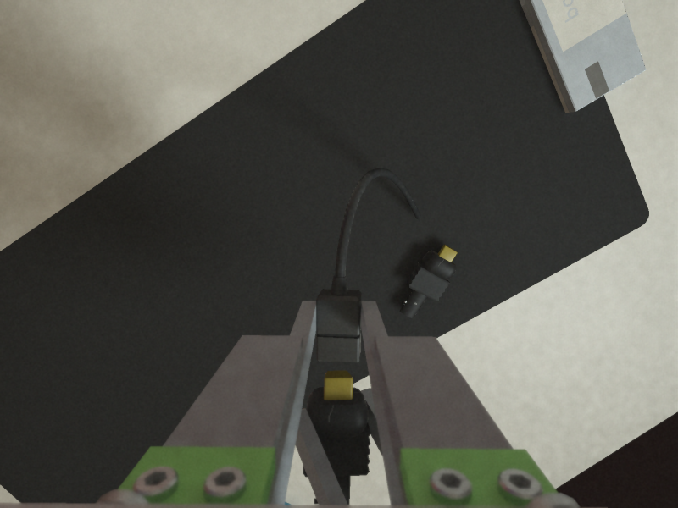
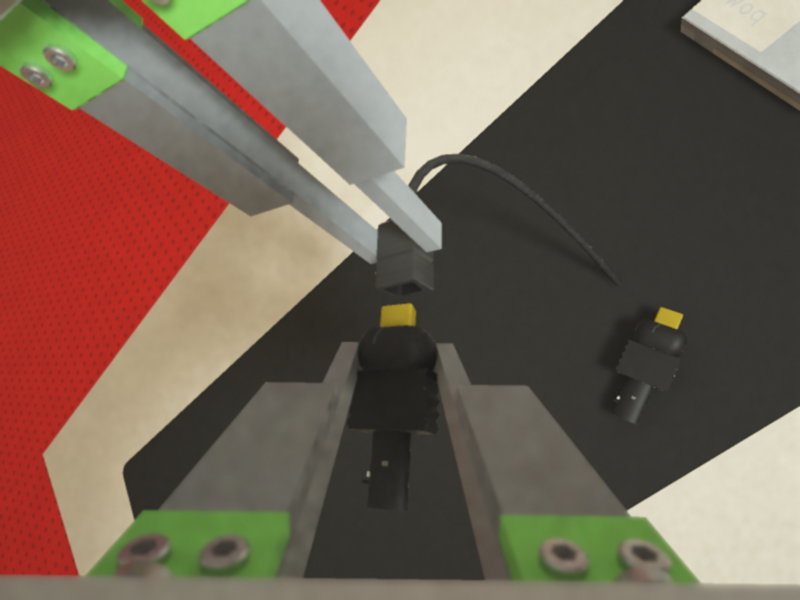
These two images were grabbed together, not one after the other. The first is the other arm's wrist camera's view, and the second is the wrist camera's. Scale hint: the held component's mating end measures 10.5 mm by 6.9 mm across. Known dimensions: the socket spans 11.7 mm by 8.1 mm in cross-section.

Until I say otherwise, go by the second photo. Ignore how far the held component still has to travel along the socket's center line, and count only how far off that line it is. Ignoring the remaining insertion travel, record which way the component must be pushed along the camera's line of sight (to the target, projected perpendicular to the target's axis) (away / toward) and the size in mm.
Away, 1 mm
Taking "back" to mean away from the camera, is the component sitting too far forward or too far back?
too far forward
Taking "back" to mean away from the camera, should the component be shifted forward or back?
back
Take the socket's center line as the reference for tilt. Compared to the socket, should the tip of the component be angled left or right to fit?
Left.
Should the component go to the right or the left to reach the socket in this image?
The right
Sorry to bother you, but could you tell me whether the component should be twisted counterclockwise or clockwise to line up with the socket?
Counterclockwise
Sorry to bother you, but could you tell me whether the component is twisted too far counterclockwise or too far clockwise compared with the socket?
Clockwise
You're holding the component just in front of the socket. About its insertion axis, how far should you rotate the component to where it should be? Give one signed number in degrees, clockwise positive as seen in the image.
-10°
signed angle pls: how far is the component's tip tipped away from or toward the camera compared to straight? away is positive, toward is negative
+2°
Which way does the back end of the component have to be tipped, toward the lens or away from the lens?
Away from the lens
